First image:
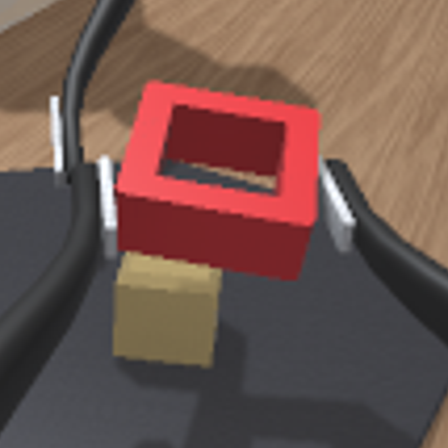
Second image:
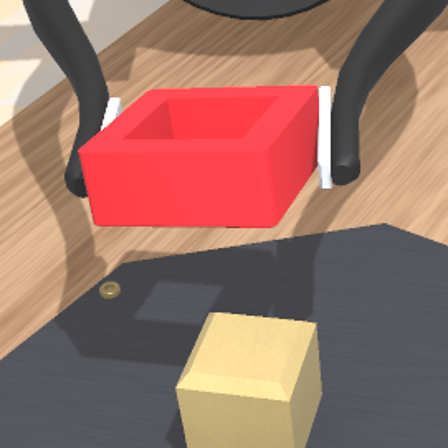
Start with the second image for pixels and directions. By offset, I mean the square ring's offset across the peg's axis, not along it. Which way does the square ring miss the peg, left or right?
left

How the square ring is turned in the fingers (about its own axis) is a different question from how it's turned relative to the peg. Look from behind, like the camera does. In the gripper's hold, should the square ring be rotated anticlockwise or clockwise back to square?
It should be rotated anticlockwise by 13 degrees.

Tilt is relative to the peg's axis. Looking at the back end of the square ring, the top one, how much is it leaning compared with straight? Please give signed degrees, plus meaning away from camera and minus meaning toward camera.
+13°

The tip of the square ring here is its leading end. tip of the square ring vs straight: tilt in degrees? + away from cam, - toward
-13°

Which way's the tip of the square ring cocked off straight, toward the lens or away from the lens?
Toward

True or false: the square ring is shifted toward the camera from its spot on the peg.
False

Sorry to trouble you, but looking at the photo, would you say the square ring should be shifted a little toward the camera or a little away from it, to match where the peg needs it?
toward
